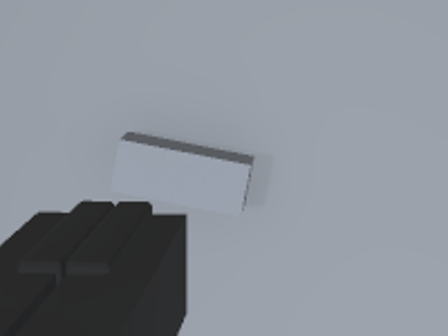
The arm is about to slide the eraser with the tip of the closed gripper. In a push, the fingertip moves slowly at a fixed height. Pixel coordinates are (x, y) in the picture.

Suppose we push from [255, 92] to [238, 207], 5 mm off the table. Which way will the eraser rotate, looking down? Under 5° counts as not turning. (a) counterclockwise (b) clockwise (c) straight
b
